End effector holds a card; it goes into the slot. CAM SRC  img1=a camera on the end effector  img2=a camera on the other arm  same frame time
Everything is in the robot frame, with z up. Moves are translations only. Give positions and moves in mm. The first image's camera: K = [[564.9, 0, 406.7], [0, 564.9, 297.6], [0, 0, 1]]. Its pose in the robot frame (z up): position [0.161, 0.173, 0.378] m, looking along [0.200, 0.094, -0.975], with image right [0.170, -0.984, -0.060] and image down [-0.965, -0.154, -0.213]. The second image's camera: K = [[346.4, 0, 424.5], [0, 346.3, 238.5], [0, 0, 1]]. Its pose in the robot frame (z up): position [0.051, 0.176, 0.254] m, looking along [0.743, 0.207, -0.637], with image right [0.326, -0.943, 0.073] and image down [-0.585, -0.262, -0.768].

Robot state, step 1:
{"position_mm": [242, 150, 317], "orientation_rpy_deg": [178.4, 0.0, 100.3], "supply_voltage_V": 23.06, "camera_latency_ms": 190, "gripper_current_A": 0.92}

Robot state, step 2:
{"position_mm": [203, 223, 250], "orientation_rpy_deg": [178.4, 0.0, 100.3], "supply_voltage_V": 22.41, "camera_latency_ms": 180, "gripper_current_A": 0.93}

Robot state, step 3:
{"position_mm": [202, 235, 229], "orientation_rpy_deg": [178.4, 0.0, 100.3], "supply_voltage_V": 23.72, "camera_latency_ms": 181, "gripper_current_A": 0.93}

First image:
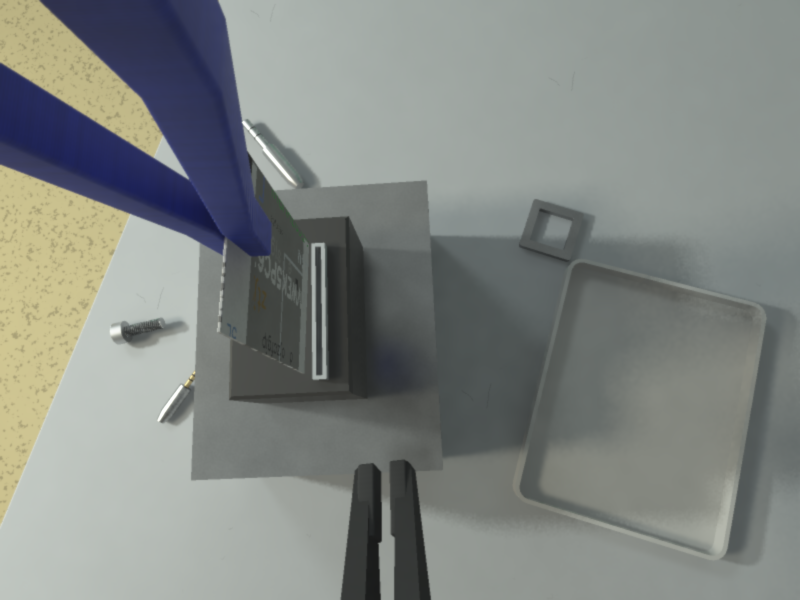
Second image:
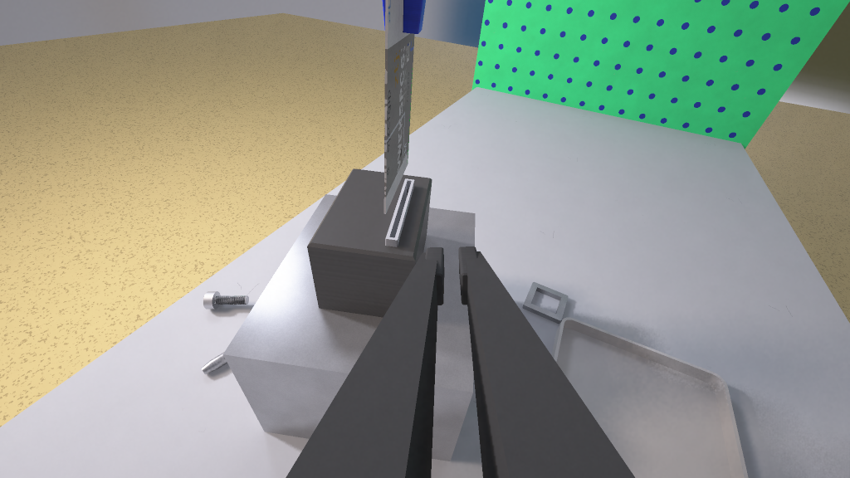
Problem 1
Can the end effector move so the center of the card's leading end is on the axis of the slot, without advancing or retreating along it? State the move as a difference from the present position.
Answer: [2, -2, 0]
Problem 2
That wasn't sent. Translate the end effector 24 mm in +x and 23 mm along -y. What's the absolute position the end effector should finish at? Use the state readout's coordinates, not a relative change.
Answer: [226, 212, 229]
